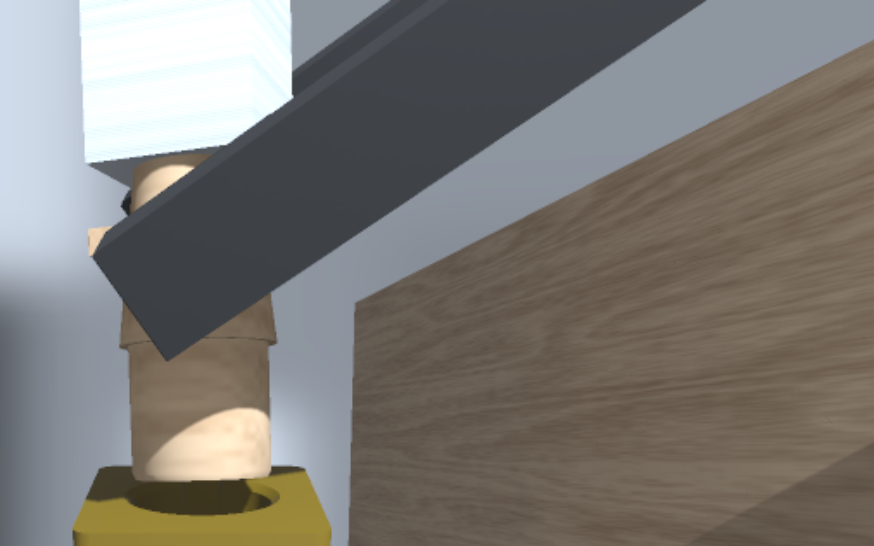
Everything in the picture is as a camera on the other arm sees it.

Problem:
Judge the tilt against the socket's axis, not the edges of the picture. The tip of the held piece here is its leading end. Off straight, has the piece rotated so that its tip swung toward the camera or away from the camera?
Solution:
Toward the camera
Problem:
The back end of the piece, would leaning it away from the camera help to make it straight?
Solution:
No
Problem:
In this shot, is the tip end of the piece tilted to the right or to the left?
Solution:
It's tilted to the right.
